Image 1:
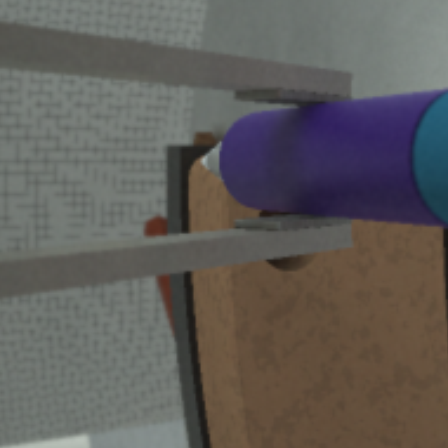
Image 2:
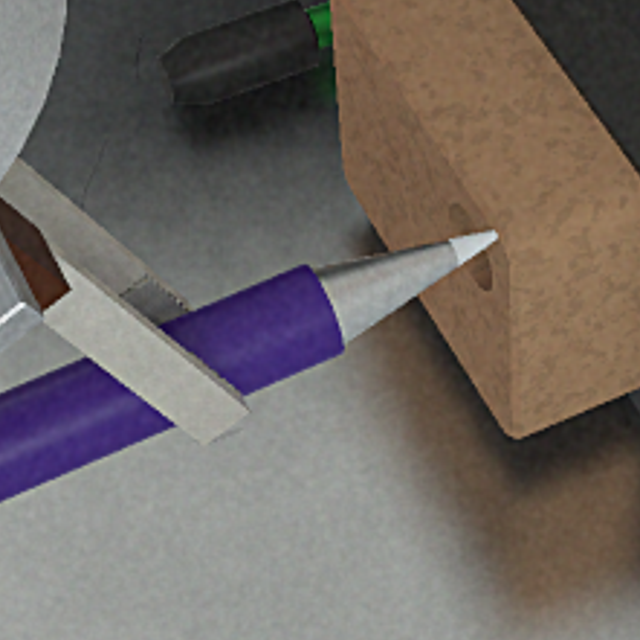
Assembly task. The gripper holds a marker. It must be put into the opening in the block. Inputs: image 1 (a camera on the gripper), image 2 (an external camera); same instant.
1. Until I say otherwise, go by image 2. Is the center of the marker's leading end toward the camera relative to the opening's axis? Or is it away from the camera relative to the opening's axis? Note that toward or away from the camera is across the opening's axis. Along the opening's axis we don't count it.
toward
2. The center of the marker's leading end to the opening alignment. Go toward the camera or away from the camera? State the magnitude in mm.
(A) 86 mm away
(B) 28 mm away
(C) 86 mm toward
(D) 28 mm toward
B
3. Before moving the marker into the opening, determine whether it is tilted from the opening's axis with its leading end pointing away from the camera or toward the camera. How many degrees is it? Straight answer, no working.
toward, 0.9°
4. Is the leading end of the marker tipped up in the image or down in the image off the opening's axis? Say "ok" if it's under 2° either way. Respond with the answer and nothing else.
ok
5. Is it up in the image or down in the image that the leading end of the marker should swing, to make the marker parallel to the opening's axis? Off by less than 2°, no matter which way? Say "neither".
neither
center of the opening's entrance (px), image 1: [290, 231]
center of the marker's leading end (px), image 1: [204, 161]
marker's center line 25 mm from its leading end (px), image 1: [242, 161]
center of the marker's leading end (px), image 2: [495, 234]
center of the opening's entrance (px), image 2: [470, 247]
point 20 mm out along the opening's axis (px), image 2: [376, 285]
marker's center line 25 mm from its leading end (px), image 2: [371, 287]
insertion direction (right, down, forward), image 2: [0.91, -0.35, 0.21]
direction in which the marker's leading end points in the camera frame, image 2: [0.91, -0.37, 0.20]
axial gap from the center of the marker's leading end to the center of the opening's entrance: 3 mm
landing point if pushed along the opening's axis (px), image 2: [508, 229]
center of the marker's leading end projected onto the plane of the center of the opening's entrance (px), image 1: [201, 161]
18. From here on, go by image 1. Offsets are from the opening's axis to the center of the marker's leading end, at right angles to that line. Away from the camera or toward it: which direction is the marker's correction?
Away from the camera.
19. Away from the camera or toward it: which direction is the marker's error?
Toward the camera.
